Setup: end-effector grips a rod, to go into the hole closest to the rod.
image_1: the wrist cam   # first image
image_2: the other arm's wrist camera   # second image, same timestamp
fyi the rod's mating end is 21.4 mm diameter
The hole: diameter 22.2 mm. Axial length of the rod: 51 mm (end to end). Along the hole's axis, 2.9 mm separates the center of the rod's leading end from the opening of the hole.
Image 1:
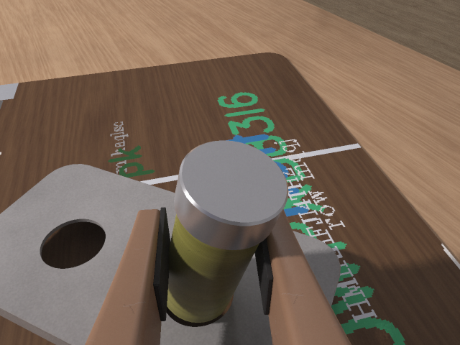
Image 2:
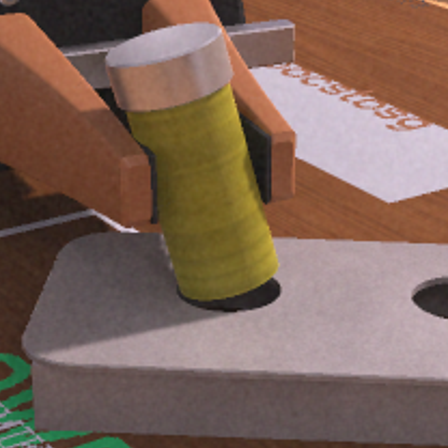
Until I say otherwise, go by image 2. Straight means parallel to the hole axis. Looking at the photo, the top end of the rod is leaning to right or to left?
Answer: left
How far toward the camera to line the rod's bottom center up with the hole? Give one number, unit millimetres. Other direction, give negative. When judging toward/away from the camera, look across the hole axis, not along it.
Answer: 0.1
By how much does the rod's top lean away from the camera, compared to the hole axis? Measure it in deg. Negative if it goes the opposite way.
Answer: 1
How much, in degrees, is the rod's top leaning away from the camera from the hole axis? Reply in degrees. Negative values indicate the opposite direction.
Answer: 1
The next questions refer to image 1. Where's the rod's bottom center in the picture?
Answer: (196, 287)
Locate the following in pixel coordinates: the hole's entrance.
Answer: (197, 293)
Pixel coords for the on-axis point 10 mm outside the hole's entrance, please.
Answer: (195, 274)
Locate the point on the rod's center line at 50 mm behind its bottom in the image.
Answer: (234, 181)
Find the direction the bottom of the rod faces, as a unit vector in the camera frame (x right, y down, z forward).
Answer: [-0.22, 0.66, 0.71]
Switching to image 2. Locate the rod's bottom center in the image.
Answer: (229, 276)
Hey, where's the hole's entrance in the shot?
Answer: (228, 289)
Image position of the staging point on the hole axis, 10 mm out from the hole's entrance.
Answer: (229, 245)
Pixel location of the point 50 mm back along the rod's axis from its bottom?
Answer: (164, 49)
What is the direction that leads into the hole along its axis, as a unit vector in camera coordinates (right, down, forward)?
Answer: [-0.04, 0.89, 0.46]
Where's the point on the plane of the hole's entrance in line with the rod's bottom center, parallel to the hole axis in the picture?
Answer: (229, 288)
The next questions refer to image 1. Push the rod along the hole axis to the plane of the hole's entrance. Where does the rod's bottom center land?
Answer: (197, 293)
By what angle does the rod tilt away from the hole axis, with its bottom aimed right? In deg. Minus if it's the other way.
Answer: -12
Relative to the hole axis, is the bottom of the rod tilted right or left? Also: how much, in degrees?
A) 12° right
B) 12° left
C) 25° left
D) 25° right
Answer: B
